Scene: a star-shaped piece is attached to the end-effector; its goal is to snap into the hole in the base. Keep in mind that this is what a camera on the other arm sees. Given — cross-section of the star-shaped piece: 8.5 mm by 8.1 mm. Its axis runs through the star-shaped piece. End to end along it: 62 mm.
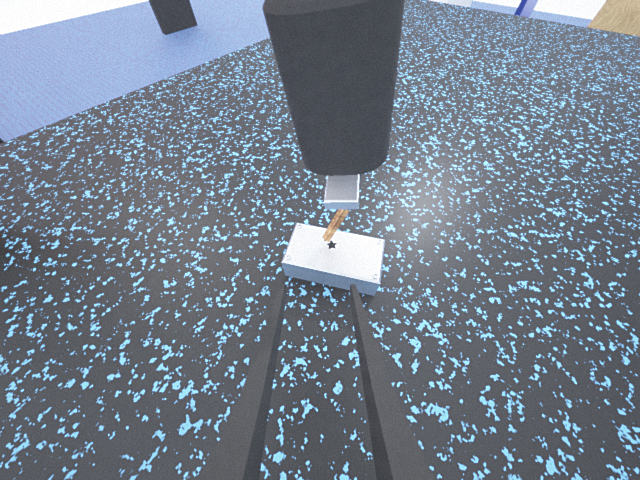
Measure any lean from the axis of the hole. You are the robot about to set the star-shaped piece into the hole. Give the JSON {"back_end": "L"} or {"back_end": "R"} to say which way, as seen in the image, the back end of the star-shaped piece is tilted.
{"back_end": "R"}
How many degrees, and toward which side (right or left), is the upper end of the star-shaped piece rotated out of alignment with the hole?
20° to the right
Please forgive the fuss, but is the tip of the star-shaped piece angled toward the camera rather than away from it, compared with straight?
Yes
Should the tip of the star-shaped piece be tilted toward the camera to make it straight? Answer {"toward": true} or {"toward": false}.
{"toward": false}
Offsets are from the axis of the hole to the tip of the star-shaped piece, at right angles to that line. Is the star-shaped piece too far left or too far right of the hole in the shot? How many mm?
Left, 6.0 mm
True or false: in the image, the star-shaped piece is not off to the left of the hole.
False
